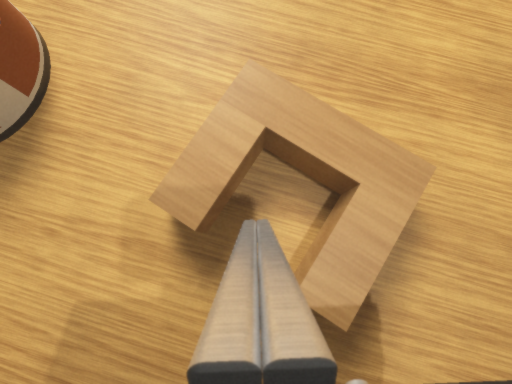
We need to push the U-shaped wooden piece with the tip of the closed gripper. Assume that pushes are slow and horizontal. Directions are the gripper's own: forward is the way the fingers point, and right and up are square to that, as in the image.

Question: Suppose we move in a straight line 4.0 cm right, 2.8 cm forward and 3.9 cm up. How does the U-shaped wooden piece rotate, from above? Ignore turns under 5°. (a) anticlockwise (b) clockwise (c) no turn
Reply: c

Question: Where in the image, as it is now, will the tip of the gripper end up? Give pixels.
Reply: [342, 125]

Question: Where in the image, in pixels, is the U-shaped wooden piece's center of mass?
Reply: [296, 178]
